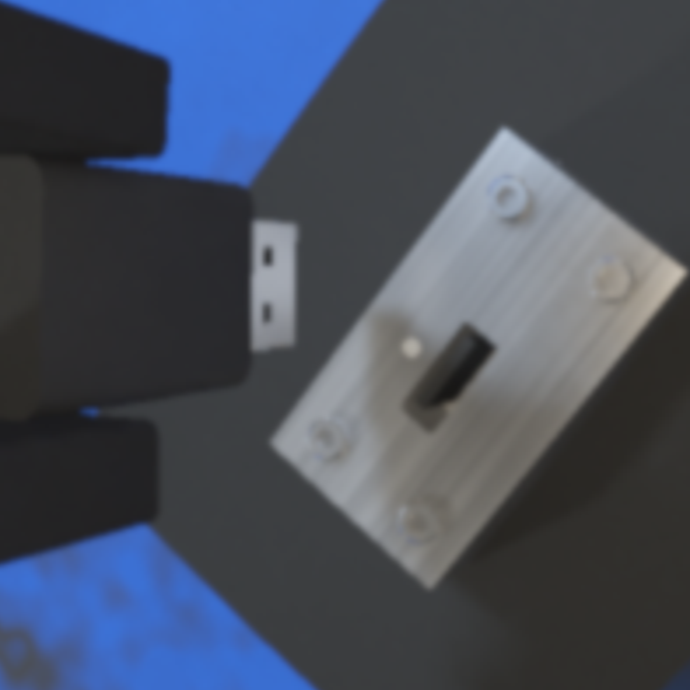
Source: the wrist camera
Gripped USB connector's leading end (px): (275, 283)
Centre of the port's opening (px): (448, 378)
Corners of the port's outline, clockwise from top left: (465, 319), (499, 348), (431, 436), (398, 407)
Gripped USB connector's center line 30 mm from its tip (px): (91, 286)
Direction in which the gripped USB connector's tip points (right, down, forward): [0.29, -0.02, 0.96]
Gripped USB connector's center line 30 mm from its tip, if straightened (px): (96, 275)
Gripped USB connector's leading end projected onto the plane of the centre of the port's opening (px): (343, 286)

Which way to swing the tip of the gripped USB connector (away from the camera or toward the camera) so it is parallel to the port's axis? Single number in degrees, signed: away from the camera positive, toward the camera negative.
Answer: 1

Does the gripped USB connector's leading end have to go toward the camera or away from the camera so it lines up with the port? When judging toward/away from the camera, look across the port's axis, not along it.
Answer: Toward

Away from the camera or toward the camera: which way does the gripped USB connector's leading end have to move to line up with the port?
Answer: Toward

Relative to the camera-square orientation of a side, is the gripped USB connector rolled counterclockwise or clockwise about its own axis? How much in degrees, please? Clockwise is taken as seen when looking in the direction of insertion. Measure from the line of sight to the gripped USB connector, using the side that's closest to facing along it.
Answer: Clockwise, 2°

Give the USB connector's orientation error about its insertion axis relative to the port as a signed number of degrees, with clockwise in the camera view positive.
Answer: -37°
